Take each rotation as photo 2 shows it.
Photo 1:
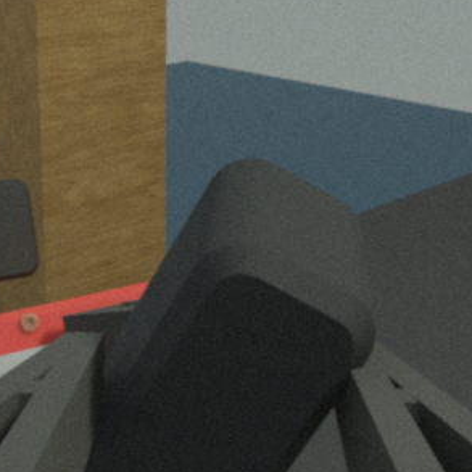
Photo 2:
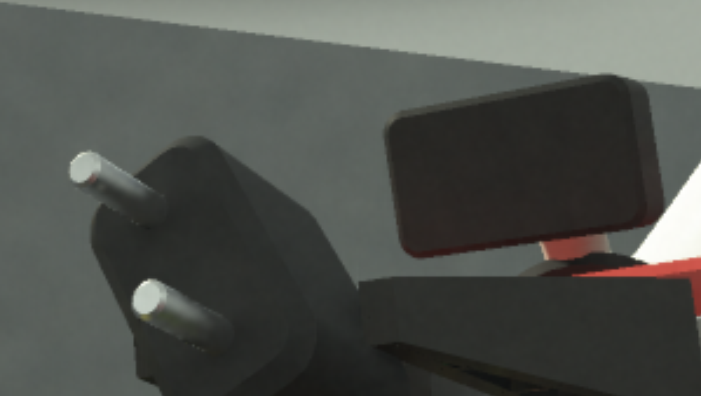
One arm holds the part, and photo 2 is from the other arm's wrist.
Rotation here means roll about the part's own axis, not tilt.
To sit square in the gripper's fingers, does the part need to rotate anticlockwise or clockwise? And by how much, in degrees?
28° clockwise
